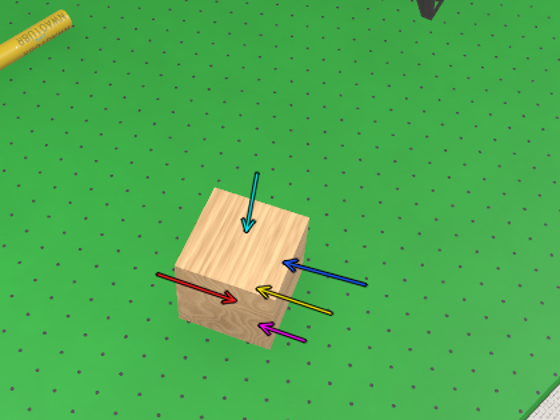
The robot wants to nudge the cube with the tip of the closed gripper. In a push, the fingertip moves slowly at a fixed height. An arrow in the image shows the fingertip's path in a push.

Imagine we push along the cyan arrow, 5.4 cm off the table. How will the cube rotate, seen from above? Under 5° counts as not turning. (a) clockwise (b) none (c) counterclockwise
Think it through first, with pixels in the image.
The push goes from (257, 173) to (246, 230).
In the image, it goes mostly down.
The center of mass is at (242, 269). Projected to the push's height, it's at (243, 247).
The push's line passes through the center of mass.
Pushing down, through the center of mass, slides it with almost no turn.
Answer: b
